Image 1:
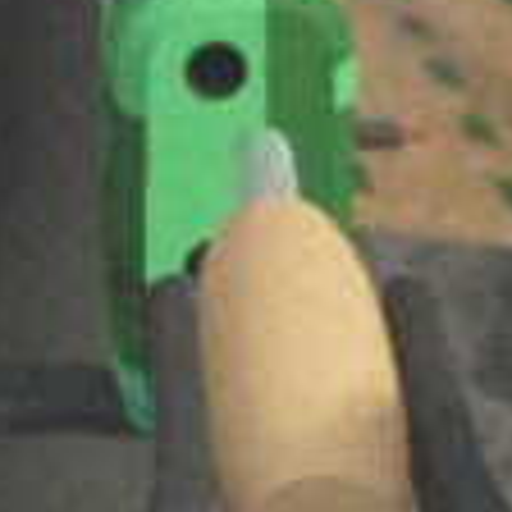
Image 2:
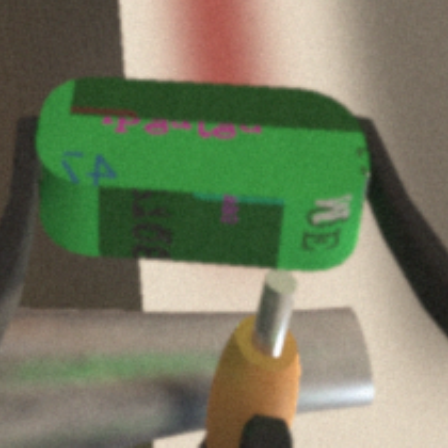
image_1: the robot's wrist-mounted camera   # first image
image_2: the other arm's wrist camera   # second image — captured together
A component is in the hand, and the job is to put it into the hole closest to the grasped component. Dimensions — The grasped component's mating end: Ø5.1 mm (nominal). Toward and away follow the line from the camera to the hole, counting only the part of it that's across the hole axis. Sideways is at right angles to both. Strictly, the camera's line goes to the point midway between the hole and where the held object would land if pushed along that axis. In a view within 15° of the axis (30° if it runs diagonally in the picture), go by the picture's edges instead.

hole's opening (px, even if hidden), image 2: (299, 232)
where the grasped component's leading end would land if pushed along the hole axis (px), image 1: (230, 86)
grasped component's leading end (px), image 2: (281, 280)
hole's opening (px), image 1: (216, 70)
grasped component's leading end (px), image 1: (257, 152)
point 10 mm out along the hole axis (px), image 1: (236, 123)
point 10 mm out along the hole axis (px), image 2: (293, 279)
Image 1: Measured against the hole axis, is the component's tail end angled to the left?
yes
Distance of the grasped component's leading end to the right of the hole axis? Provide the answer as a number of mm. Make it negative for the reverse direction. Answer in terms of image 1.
0.7
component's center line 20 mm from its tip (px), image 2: (258, 372)
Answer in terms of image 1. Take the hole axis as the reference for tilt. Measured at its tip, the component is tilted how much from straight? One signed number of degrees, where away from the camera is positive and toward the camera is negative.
-4°
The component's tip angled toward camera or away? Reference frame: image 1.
toward
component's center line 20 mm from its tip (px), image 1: (284, 314)
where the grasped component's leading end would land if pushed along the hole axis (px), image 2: (288, 224)
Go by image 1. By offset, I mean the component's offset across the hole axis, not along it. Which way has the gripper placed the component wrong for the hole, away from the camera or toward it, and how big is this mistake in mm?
Away from the camera, 1.9 mm.
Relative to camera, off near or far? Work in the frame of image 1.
Far
